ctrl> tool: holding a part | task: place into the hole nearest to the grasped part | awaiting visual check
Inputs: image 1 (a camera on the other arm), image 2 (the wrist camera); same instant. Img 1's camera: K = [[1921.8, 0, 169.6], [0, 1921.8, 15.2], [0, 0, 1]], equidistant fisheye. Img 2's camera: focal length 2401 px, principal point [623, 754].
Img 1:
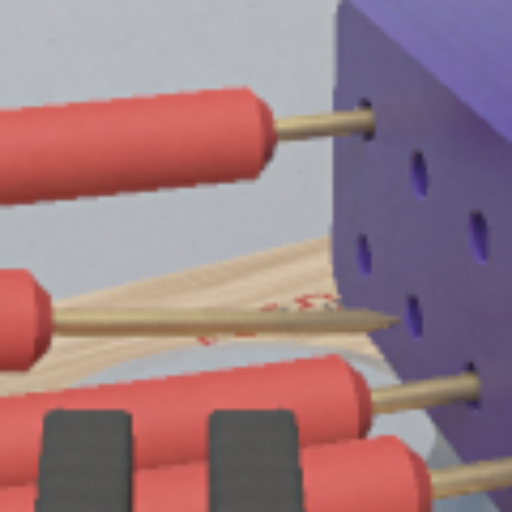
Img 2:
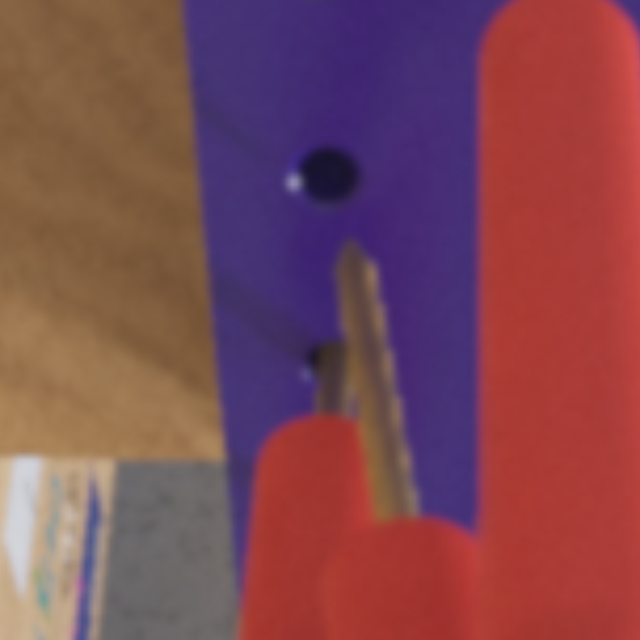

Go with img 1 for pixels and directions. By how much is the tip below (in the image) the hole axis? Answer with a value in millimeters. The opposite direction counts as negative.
0

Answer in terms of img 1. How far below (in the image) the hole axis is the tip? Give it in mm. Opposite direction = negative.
0

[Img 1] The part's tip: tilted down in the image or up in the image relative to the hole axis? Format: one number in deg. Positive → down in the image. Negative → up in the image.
7

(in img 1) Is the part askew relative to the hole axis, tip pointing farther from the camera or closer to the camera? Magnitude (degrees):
Farther, 3 deg

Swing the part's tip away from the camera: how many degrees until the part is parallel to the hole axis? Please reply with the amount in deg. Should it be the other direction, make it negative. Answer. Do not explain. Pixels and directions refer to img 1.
-3

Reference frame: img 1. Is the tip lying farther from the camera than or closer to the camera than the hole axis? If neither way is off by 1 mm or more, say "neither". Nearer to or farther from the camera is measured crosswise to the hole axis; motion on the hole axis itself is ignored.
Closer
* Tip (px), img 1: [401, 321]
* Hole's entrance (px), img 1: [413, 316]
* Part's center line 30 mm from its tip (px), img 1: [93, 322]
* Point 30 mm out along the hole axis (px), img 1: [112, 356]
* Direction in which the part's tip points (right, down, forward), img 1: [0.97, 0.04, 0.26]
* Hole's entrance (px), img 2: [326, 178]
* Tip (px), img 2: [348, 239]
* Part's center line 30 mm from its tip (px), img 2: [395, 514]
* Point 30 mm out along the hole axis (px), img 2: [301, 447]
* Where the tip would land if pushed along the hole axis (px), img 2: [350, 220]
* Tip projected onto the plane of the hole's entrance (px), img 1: [425, 317]

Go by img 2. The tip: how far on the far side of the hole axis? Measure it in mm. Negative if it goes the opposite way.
3
